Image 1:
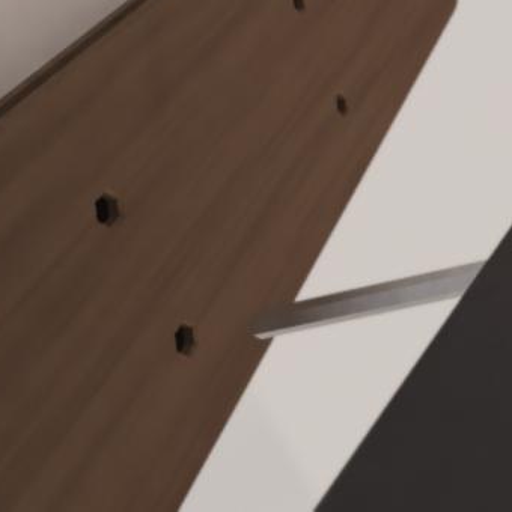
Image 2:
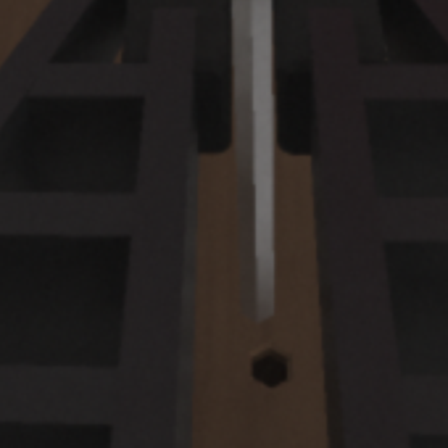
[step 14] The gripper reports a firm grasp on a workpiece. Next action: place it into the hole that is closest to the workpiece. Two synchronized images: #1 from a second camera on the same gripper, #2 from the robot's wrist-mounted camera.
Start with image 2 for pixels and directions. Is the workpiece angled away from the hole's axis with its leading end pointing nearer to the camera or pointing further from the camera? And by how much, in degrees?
7 deg nearer

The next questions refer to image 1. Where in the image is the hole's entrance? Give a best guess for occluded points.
(187, 339)

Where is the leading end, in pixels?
(256, 325)

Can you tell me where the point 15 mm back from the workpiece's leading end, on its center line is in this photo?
(382, 297)

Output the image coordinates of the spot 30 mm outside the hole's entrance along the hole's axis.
(430, 322)

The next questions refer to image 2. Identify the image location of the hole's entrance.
(270, 365)

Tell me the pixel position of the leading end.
(257, 307)

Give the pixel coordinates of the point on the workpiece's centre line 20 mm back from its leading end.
(254, 135)

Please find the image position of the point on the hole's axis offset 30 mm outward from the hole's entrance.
(292, 159)

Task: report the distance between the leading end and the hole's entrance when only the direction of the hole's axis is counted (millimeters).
10.1

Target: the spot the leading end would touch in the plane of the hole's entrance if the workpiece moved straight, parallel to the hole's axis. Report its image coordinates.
(251, 369)

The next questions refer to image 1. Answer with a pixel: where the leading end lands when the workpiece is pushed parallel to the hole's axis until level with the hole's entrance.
(178, 330)

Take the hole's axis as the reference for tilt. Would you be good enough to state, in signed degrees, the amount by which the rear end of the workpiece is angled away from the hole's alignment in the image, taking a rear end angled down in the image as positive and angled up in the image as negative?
-7°

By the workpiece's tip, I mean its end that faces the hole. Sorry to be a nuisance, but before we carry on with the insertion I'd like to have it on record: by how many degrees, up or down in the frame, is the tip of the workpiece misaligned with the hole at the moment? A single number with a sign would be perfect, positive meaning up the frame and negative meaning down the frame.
-7°

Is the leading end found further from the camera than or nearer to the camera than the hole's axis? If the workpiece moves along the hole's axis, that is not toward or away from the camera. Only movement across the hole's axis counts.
nearer

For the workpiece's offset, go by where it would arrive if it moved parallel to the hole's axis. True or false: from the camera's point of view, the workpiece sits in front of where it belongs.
True
